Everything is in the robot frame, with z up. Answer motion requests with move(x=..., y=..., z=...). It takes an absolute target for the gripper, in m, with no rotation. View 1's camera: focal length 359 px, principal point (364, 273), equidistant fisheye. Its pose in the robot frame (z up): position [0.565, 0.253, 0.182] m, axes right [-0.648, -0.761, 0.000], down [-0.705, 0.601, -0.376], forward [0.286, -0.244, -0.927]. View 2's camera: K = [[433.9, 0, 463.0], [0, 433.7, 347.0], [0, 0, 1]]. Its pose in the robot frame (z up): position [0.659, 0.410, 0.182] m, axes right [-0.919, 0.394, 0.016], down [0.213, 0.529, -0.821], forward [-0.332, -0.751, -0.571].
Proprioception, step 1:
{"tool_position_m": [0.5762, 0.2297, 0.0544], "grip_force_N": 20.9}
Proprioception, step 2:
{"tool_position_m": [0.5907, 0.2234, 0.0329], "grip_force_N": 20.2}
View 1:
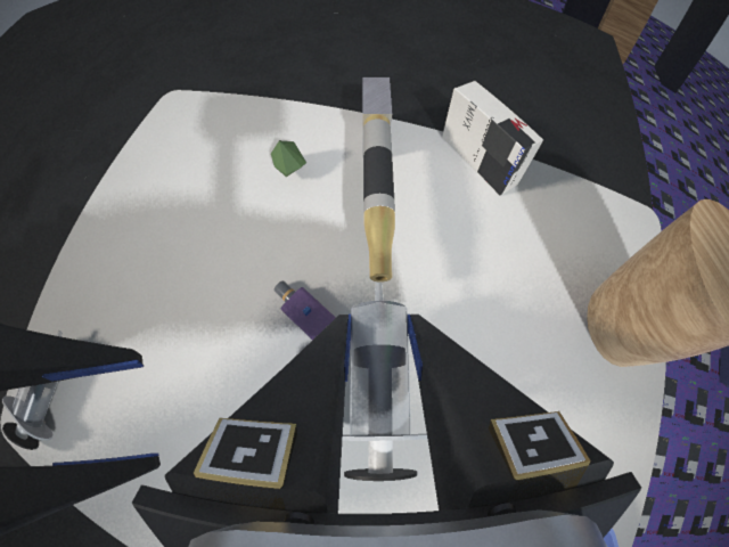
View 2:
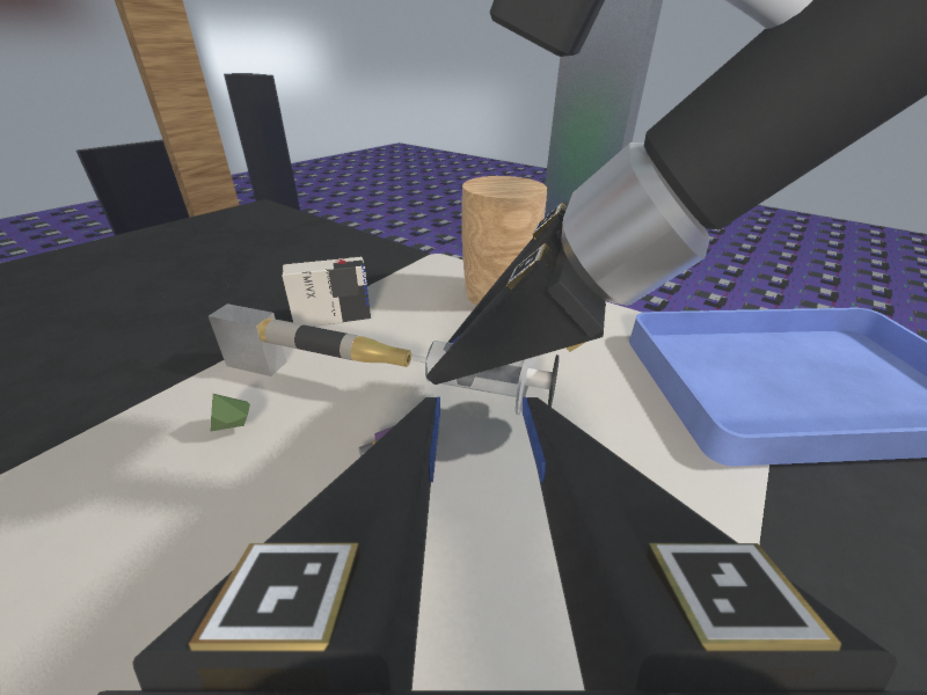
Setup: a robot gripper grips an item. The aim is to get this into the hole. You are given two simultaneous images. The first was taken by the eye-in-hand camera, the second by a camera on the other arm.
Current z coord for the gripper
0.0329
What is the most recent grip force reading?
20.2 N
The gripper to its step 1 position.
move(x=0.5762, y=0.2297, z=0.0544)
